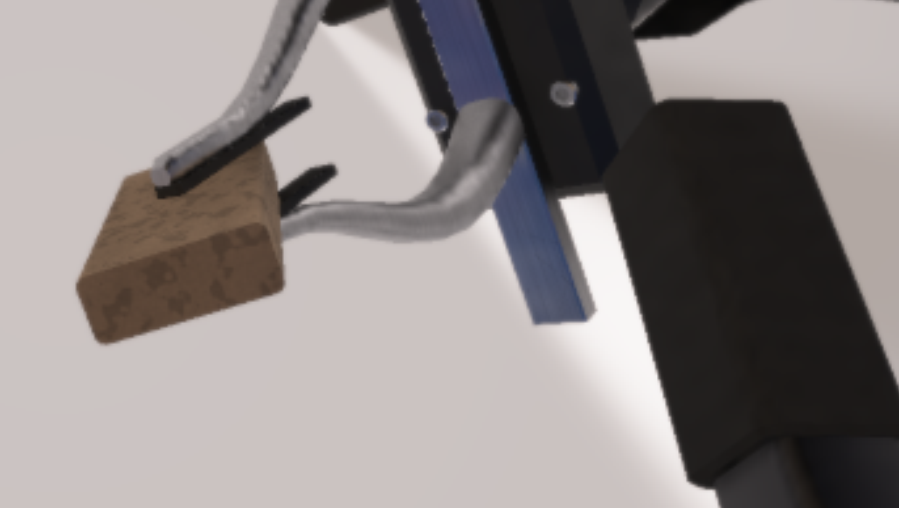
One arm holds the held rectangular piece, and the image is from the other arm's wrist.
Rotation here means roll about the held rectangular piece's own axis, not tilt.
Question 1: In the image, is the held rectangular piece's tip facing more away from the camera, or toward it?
Toward
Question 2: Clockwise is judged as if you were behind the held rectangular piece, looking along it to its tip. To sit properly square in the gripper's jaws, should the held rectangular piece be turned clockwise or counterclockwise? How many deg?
Clockwise, 3°
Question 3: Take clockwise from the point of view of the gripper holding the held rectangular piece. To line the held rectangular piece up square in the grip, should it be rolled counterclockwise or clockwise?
Clockwise
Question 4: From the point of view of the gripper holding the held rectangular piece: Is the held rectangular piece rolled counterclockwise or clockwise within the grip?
Counterclockwise
